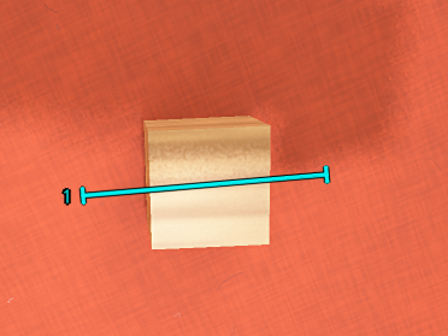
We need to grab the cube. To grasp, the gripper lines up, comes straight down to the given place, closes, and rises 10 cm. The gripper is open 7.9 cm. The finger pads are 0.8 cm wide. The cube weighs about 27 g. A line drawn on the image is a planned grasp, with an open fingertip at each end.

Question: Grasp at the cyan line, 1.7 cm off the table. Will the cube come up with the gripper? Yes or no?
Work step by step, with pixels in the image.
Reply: Open fingertips: (83, 195) and (326, 174)
Way in: clear.
The fingers overlap it by 1.9 cm from their tips.
Width at the pads: 3.5 cm
Once gripped, the pads press on it head-on.
Weight: about 27 g
Center of mass: (203, 179), 0.2 cm horizontally from the middle of where it's gripped
The pads can hold that.
Answer: Yes
